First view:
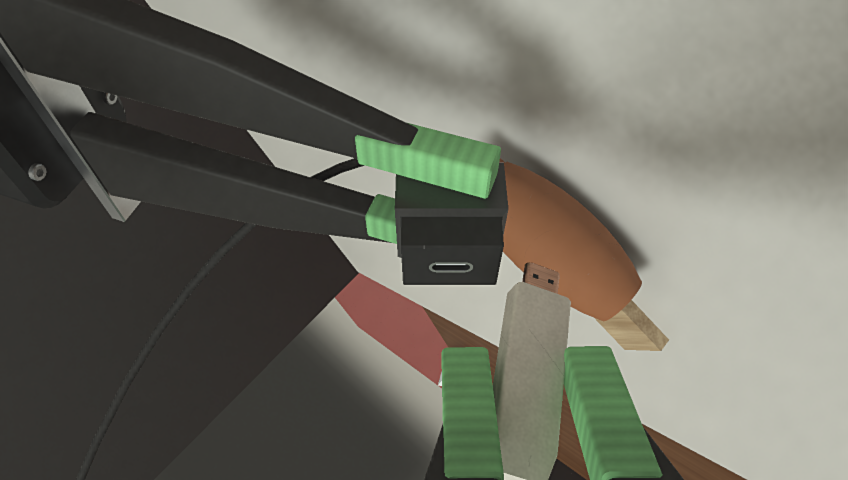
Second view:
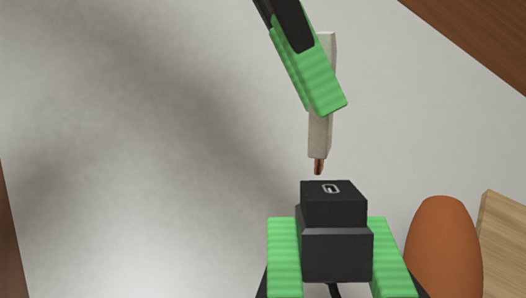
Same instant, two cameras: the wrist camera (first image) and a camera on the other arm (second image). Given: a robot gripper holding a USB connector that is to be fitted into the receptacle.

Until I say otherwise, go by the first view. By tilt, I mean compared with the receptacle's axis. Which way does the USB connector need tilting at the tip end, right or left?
Left
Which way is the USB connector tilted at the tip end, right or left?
Right
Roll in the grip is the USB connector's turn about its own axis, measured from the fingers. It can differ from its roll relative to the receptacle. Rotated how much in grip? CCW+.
-18°
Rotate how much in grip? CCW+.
+18°
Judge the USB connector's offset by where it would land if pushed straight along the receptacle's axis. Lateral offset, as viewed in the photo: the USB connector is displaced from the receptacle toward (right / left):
Right
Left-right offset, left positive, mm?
-20.3 mm
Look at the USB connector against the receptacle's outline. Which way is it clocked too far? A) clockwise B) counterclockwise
A
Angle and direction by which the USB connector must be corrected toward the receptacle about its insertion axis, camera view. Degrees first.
17° counterclockwise
